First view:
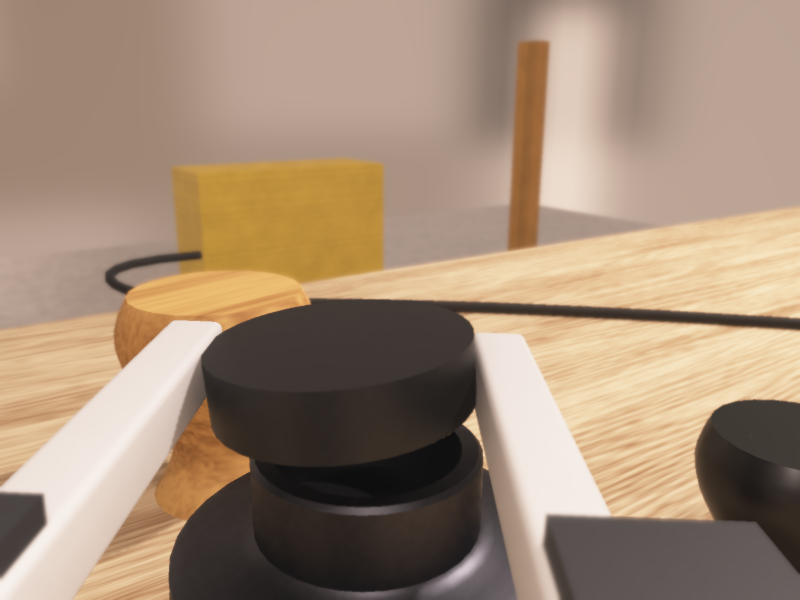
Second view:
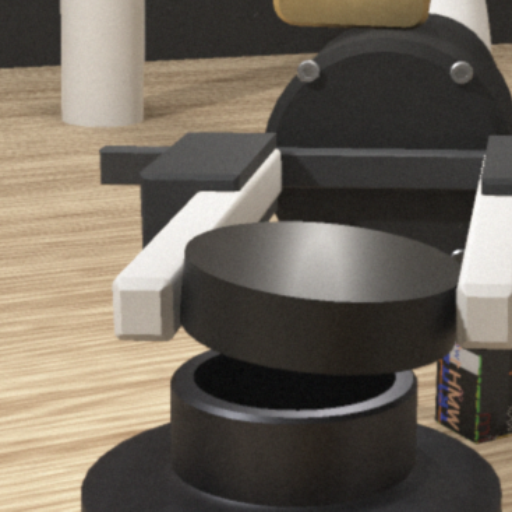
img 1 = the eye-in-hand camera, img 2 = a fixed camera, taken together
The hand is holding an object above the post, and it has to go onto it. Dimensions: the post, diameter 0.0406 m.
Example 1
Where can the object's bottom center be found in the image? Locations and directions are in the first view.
[345, 401]
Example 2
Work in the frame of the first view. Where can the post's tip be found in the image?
[367, 445]
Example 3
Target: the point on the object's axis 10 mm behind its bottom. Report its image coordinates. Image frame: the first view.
[340, 346]
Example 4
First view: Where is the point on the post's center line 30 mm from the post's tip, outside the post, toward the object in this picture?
[366, 279]
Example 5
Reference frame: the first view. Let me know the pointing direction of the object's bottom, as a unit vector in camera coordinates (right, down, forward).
[0.07, 0.96, 0.28]
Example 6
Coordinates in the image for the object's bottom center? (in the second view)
[318, 327]
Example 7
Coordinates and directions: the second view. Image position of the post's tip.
[295, 375]
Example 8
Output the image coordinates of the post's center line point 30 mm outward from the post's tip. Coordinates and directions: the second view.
[297, 196]
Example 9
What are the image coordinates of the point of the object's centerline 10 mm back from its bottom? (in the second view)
[324, 268]
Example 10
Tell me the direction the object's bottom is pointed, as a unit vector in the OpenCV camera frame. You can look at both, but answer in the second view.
[-0.11, 0.97, 0.22]
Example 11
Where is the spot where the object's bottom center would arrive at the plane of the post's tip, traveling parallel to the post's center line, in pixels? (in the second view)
[317, 376]
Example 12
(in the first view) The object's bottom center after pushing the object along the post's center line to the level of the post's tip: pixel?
[346, 445]
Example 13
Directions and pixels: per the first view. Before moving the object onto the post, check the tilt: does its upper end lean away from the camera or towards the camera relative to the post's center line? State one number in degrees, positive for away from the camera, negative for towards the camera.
0
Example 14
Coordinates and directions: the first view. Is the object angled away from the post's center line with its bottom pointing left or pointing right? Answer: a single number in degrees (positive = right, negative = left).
+4
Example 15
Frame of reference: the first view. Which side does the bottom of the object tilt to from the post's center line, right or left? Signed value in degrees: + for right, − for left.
+4
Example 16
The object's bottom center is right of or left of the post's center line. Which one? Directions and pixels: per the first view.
left
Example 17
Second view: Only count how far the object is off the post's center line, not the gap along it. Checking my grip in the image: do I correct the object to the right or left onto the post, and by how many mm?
Left, 4 mm
